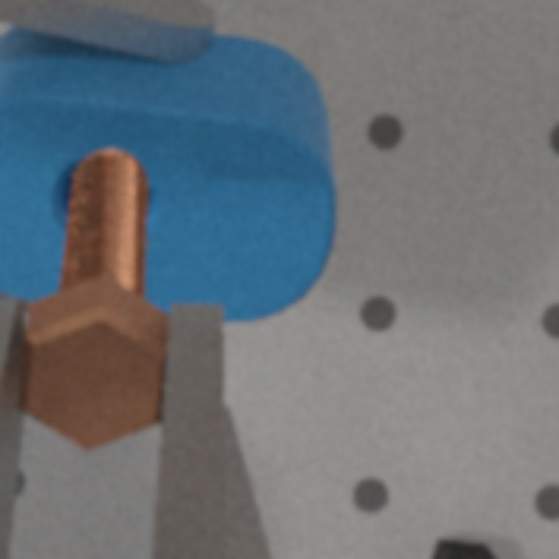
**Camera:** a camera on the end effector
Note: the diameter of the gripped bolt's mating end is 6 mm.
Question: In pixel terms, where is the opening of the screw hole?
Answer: (106, 202)
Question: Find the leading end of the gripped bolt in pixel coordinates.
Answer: (110, 182)
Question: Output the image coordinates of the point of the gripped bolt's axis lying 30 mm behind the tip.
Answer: (94, 379)
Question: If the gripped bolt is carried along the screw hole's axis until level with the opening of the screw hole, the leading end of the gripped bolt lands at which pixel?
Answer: (116, 149)
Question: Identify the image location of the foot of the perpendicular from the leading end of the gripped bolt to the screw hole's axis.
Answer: (100, 237)
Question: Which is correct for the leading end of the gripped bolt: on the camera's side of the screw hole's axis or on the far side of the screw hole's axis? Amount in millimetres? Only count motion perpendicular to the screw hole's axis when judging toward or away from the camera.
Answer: Camera's side, 5 mm
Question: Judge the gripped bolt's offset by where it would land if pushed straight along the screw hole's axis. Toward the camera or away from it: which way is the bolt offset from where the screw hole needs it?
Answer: Toward
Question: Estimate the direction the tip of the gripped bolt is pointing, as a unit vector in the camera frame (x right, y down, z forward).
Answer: [-0.02, -0.40, 0.92]
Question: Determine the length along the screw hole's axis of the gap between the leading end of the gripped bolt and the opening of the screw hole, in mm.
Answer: 7 mm
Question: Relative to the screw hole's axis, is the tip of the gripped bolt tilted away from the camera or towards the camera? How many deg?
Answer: Towards, 1°
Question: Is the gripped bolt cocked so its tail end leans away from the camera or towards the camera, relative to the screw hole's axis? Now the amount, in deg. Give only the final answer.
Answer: Away, 1°
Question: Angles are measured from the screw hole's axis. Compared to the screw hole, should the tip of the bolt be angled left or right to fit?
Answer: Right.
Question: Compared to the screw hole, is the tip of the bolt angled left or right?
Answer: Left.
